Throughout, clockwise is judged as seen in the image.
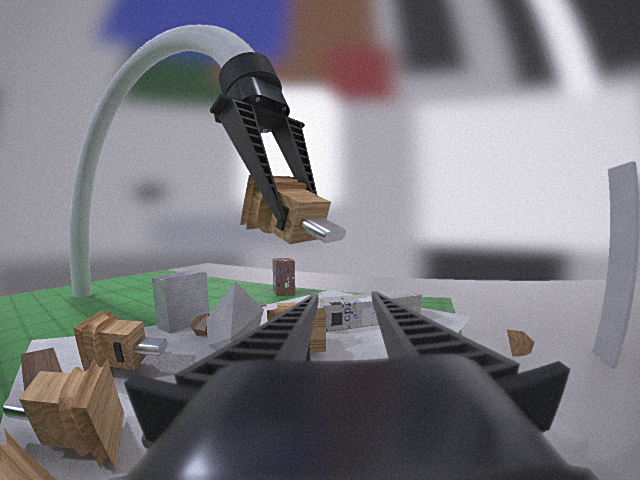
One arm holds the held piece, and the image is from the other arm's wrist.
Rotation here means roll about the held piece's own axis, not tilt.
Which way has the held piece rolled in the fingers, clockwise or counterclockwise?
counterclockwise
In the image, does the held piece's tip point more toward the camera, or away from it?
toward
